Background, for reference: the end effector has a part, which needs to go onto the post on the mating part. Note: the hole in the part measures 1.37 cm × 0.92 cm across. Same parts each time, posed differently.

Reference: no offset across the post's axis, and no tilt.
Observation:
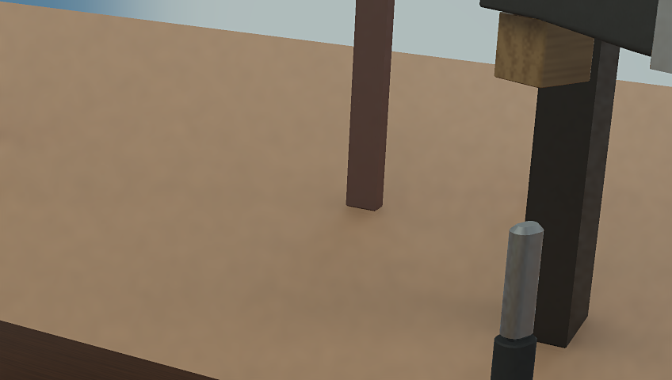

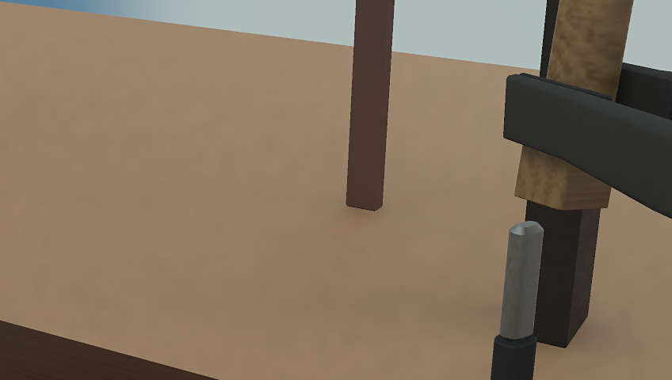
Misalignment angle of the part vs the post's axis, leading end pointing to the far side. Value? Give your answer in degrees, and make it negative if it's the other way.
-7

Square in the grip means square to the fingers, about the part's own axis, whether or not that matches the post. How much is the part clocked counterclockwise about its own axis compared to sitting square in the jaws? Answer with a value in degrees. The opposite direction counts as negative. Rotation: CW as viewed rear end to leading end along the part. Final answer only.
0

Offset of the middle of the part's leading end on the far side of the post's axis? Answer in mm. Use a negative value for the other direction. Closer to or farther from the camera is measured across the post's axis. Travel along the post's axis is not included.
-7.0

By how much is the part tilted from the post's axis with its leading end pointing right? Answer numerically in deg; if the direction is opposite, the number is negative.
-4

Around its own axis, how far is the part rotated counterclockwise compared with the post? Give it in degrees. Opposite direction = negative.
0

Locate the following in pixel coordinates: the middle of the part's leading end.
(560, 201)

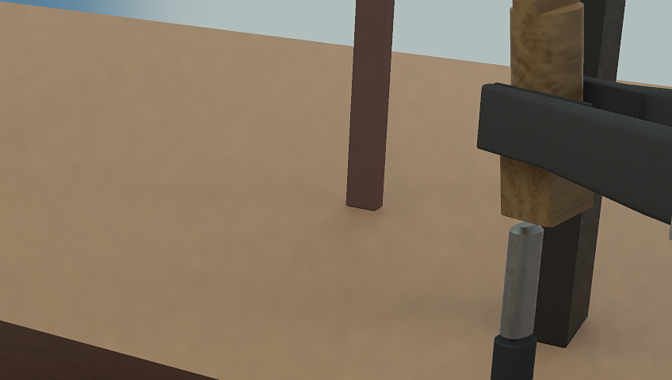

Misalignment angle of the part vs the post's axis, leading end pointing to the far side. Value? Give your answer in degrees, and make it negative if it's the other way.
4

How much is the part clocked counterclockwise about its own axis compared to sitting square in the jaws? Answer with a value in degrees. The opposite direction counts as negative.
0

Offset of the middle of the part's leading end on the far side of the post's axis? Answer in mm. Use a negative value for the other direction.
-5.8

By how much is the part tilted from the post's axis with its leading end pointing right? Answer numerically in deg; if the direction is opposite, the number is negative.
6

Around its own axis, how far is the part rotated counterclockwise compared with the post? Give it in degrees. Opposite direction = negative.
6

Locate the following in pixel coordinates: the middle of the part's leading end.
(547, 210)

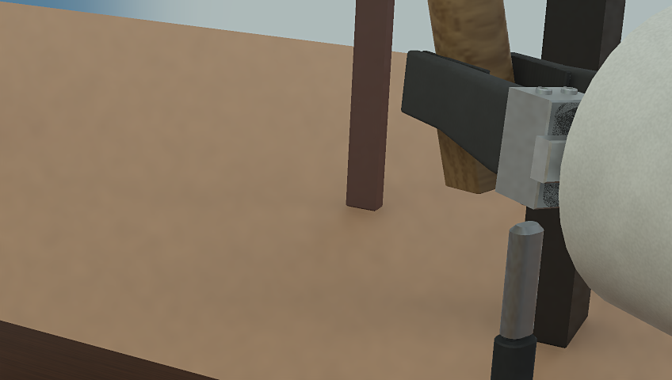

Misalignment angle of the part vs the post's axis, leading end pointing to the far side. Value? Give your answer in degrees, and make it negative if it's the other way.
-1

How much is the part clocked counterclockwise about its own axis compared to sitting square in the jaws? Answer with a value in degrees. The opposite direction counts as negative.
-1

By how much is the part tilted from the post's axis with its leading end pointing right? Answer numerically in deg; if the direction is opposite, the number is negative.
13

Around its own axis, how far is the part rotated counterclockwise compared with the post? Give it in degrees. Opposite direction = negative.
-11

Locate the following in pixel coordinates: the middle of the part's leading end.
(491, 180)

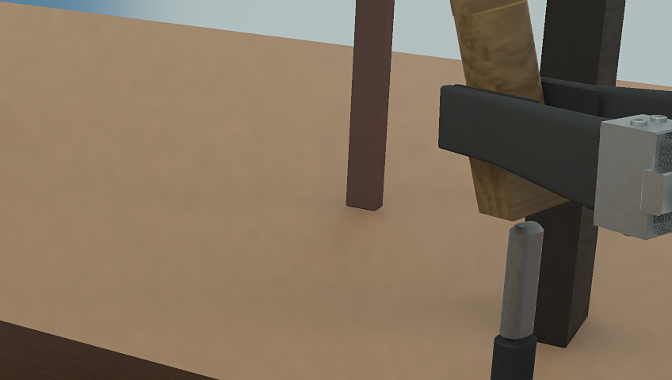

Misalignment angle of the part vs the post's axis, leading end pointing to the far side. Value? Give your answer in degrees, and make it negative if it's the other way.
0

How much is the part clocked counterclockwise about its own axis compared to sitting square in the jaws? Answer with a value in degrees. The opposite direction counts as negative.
-12

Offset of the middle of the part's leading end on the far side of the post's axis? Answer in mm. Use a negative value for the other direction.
-0.8

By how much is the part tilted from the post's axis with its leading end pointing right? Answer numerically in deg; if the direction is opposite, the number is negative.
15

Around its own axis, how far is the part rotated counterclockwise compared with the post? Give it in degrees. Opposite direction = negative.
-11

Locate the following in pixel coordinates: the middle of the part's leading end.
(525, 206)

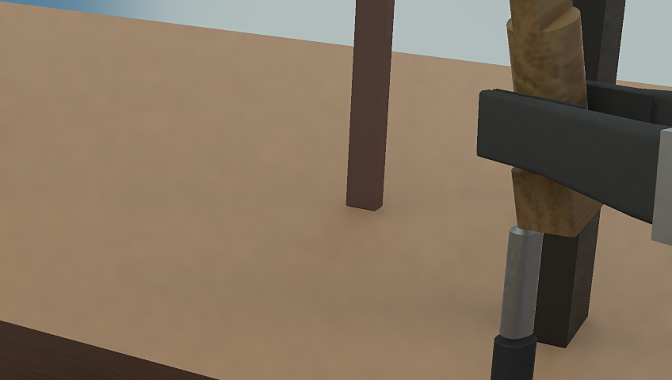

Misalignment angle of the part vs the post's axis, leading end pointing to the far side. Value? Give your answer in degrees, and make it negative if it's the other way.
12

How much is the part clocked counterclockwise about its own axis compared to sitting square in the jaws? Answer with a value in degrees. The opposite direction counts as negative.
16

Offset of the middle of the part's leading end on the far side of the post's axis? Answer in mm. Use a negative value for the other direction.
-9.2

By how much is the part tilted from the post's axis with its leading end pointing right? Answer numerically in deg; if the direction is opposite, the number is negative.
10

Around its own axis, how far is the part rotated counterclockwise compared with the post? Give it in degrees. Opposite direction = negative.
16

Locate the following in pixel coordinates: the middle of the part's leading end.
(561, 215)

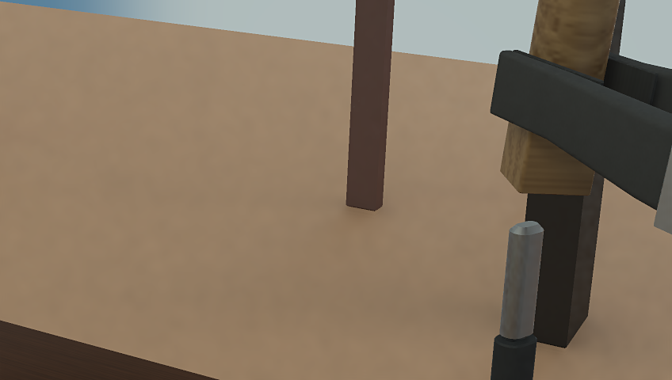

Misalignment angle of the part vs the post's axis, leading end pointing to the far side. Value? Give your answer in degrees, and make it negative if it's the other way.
3

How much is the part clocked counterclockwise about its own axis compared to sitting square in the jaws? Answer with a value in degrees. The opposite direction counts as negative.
-28

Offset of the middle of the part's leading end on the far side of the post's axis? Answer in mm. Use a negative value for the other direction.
-3.1

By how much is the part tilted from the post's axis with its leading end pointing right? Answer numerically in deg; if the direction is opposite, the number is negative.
-4

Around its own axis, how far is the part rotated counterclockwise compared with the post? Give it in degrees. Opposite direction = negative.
-28

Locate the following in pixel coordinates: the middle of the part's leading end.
(544, 183)

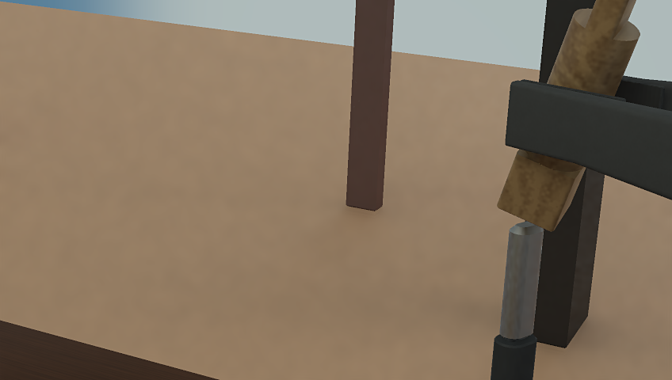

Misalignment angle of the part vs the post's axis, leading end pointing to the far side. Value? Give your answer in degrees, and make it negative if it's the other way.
11

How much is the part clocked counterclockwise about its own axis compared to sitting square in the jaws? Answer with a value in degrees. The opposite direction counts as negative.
17

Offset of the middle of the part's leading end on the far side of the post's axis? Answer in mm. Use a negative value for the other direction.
2.2

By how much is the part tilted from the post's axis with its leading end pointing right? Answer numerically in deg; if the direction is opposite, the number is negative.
-14

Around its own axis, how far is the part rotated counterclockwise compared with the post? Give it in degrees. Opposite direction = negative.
28

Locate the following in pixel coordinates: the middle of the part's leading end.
(533, 205)
